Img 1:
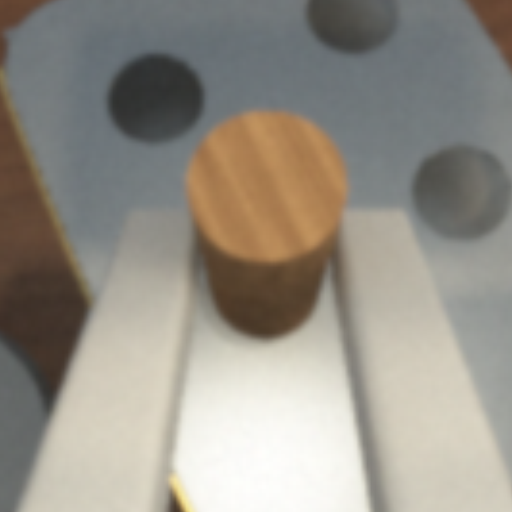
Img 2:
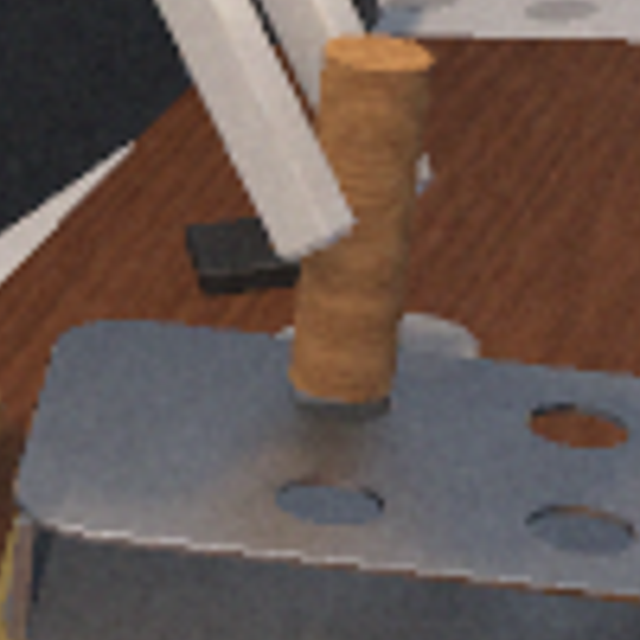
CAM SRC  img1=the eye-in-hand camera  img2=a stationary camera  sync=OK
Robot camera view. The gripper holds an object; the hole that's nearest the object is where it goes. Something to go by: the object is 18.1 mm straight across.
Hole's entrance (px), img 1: (253, 296)
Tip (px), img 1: (265, 287)
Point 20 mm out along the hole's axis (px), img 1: (252, 272)
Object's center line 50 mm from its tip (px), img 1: (266, 207)
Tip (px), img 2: (341, 380)
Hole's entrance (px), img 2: (340, 399)
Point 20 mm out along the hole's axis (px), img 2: (352, 292)
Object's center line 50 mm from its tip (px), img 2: (372, 106)
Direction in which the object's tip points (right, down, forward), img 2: [-0.12, 0.90, 0.41]
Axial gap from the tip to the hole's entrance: 4.4 mm
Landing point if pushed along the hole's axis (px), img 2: (338, 403)
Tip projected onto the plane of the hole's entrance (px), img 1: (265, 292)
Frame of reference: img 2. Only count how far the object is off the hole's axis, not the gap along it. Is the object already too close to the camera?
Yes
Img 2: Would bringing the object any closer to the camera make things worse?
Yes
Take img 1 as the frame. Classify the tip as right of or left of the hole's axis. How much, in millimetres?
Right, 2.0 mm
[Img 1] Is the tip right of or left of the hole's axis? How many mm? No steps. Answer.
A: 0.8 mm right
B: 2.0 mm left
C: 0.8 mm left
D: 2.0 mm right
D
